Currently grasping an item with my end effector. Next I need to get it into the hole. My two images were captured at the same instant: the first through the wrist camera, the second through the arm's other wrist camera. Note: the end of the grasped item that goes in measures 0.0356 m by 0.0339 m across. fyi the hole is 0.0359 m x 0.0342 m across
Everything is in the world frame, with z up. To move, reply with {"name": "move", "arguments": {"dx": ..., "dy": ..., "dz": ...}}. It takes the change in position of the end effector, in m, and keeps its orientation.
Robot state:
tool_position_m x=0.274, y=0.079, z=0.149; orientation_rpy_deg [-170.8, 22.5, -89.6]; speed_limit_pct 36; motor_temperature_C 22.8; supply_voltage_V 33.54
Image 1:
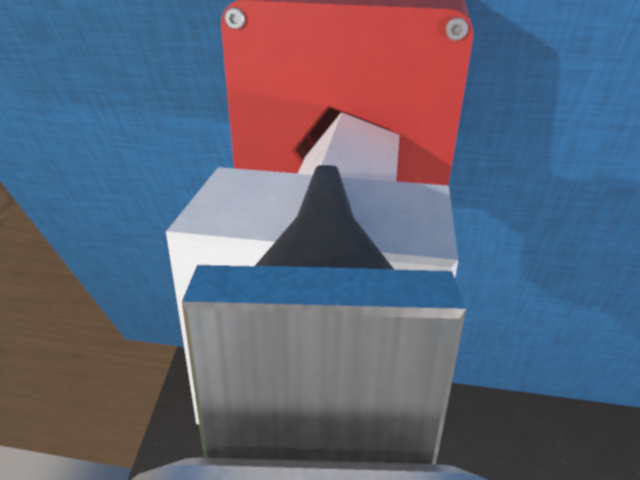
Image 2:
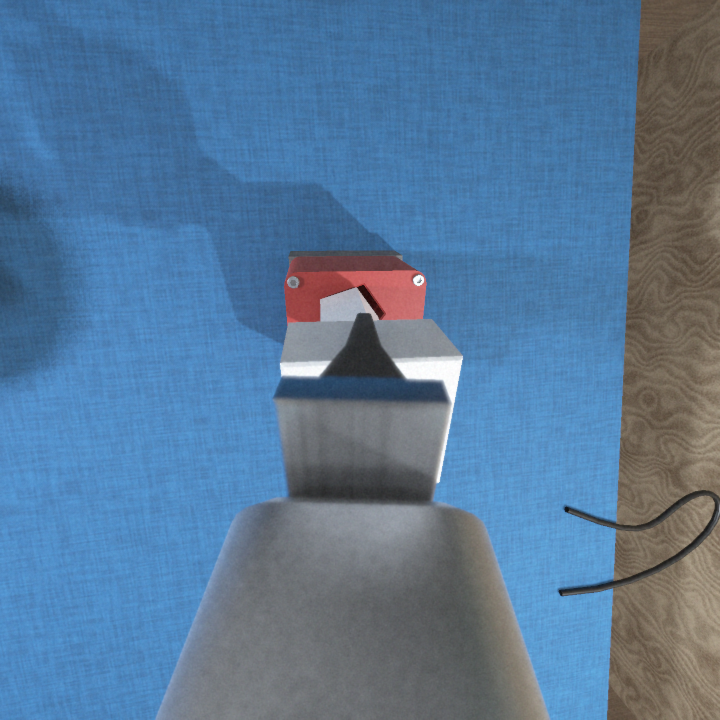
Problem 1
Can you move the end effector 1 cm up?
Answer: {"name": "move", "arguments": {"dx": 0.000, "dy": 0.000, "dz": 0.010}}
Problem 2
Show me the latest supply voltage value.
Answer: 33.54 V
